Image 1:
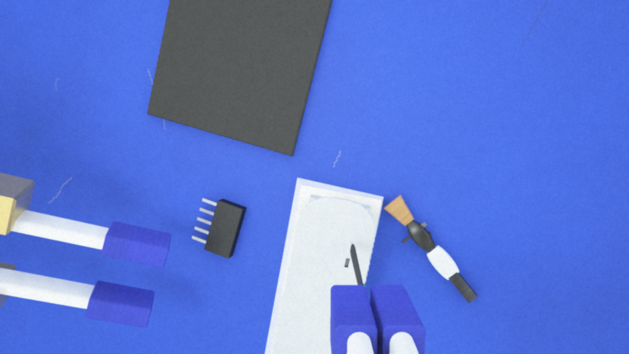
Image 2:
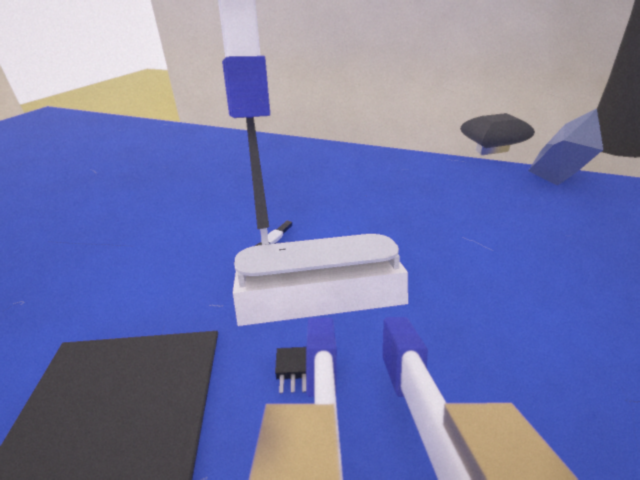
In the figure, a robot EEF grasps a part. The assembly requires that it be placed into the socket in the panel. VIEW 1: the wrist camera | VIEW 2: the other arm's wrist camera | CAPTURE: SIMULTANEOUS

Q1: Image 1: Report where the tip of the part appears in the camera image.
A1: (351, 245)
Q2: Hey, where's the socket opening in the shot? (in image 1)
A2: (347, 262)
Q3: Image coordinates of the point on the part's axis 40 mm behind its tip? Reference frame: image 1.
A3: (358, 277)
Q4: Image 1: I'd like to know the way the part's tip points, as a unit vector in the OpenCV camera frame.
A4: [0.01, -0.15, 0.99]
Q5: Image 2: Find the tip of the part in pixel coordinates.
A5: (265, 244)
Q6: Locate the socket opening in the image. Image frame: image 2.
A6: (282, 249)
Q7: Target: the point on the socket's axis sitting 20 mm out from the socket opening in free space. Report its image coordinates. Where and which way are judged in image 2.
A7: (279, 217)
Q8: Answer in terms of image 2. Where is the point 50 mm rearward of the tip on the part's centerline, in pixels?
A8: (254, 157)
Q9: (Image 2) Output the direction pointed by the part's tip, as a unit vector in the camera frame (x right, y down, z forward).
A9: [0.05, 0.92, 0.40]
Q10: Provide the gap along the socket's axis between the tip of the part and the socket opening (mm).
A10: 4.5 mm
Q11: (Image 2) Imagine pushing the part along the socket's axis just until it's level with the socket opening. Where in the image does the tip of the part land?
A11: (266, 251)
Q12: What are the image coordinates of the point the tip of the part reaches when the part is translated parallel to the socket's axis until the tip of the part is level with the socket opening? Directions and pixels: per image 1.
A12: (350, 242)
